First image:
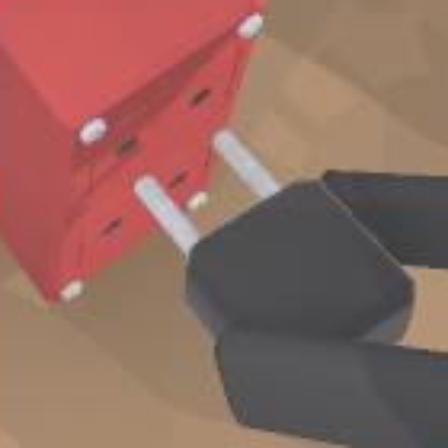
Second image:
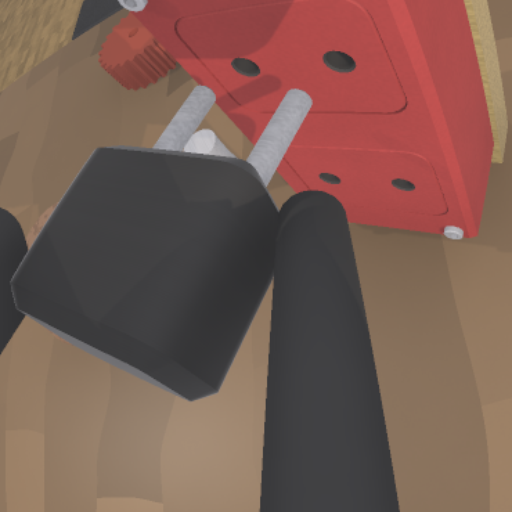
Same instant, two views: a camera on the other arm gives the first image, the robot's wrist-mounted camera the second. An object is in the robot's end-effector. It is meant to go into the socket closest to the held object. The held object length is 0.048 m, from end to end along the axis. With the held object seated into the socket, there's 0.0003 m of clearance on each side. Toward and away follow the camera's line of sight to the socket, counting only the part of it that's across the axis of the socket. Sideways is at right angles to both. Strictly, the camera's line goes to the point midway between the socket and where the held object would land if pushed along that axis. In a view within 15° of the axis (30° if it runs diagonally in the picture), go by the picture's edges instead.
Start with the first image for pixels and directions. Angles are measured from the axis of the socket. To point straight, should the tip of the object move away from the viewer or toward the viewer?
toward
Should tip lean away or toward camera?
toward
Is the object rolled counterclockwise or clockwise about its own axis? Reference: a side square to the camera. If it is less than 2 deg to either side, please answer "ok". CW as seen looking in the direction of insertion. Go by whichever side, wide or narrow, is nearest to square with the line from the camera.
clockwise
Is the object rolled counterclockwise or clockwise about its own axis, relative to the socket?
clockwise
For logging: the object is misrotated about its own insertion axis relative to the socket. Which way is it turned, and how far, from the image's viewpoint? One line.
clockwise 4 degrees
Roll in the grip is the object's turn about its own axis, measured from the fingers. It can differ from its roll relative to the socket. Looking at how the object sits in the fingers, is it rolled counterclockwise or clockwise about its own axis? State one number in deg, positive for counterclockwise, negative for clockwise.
18
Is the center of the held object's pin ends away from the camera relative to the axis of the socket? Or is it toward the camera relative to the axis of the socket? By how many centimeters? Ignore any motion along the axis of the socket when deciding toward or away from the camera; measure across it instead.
toward, 0.37 cm
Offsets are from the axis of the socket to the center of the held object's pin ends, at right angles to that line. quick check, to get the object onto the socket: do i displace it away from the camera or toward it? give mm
away from the camera, 3.7 mm
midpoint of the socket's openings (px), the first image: (164, 122)
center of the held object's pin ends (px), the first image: (180, 158)
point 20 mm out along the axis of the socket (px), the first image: (229, 201)
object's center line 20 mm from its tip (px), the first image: (247, 235)
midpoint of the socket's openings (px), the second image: (290, 64)
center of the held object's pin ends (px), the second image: (250, 94)
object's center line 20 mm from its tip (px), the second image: (192, 186)
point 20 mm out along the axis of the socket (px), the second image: (252, 160)
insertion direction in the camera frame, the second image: [0.30, -0.93, 0.23]
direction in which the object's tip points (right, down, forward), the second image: [0.40, -0.85, 0.35]
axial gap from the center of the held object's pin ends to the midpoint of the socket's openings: 0.87 cm
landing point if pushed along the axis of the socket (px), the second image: (267, 55)
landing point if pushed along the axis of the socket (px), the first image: (152, 124)
